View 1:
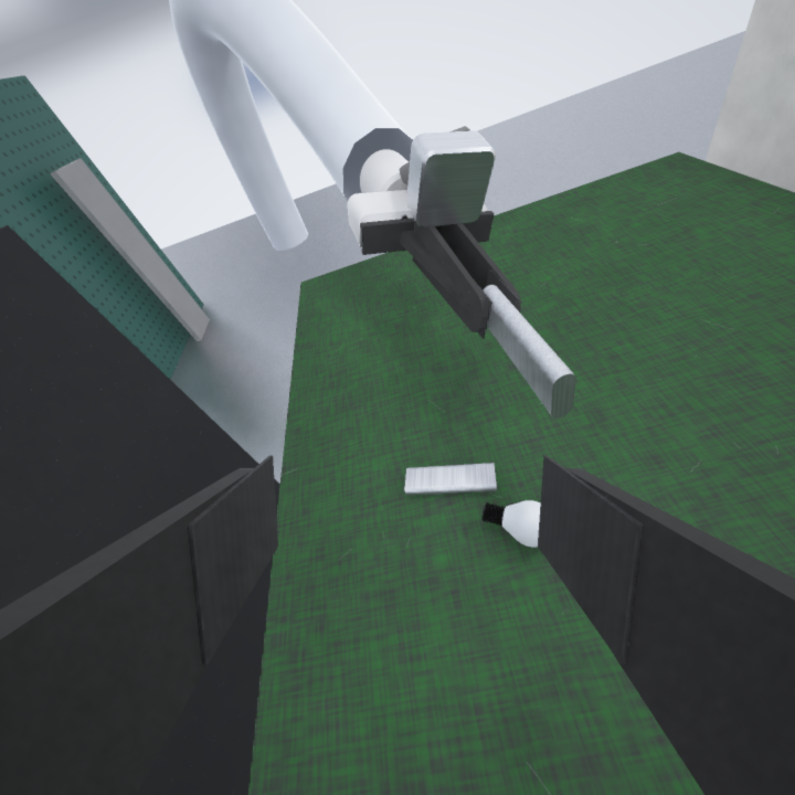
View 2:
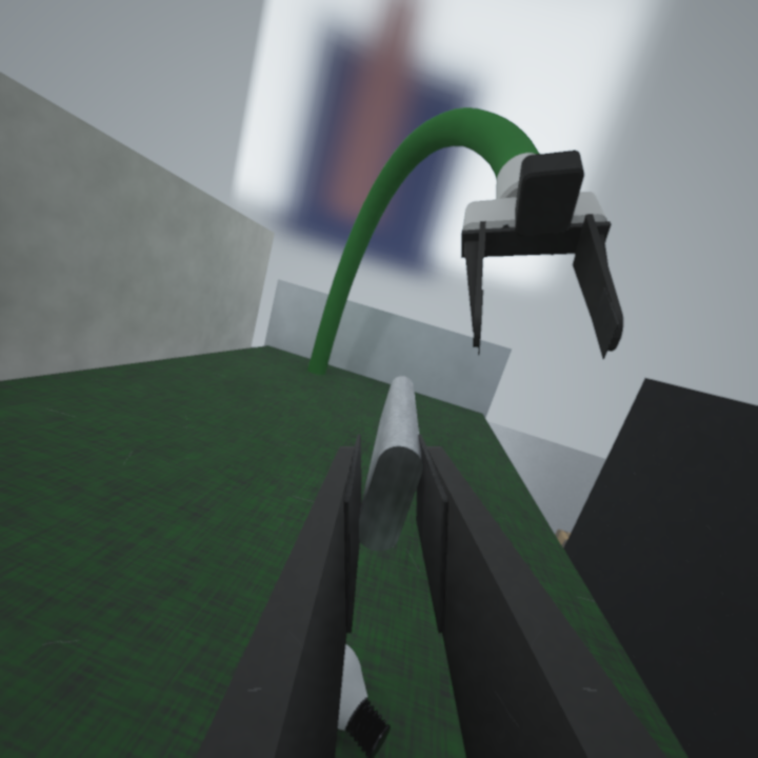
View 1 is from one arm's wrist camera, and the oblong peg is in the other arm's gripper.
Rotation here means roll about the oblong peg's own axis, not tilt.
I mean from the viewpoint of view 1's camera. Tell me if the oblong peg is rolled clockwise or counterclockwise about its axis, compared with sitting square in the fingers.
Counterclockwise

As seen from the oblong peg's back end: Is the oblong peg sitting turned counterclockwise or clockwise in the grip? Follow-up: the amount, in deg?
Clockwise, 16°

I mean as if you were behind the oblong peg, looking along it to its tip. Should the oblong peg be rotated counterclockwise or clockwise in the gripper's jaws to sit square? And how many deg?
Counterclockwise, 16°

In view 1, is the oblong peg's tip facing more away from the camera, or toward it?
Toward

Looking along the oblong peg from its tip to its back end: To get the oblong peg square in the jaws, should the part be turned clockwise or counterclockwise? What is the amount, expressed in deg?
Clockwise, 16°
